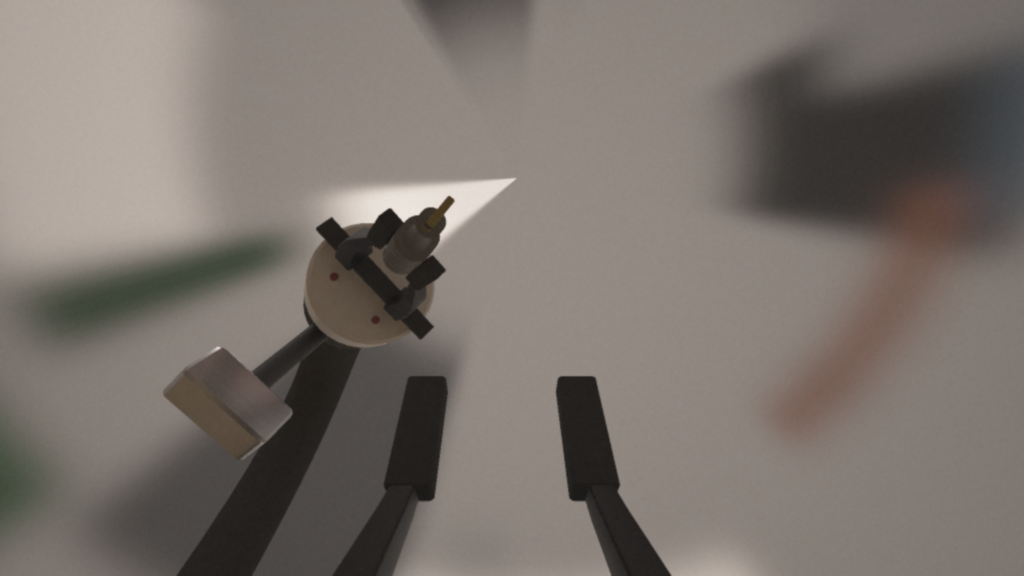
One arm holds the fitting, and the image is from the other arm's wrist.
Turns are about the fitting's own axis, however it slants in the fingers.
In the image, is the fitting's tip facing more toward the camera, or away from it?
Toward

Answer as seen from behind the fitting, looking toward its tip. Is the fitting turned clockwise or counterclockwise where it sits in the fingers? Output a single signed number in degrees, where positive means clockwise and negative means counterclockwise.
10

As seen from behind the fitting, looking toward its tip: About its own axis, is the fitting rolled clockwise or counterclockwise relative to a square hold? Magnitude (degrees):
10° clockwise

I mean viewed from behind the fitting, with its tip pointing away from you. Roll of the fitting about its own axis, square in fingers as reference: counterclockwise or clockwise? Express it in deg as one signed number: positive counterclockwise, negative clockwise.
-10
